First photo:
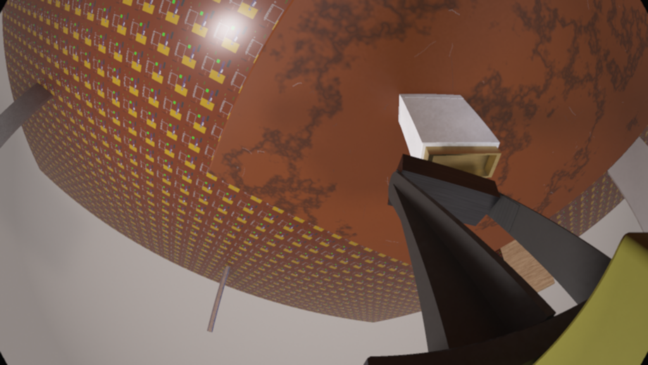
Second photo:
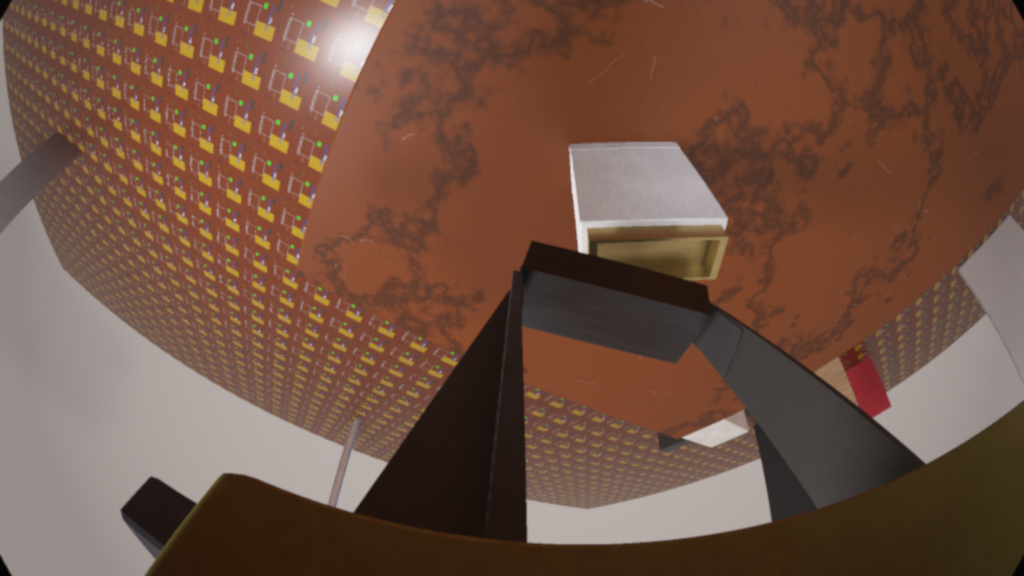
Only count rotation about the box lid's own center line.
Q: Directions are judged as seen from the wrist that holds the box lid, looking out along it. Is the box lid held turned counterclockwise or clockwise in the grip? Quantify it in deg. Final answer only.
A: 3° counterclockwise

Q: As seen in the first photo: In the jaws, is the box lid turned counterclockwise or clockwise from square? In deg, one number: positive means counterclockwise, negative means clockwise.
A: 3

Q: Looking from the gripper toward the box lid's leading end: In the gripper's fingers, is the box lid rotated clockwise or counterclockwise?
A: Counterclockwise
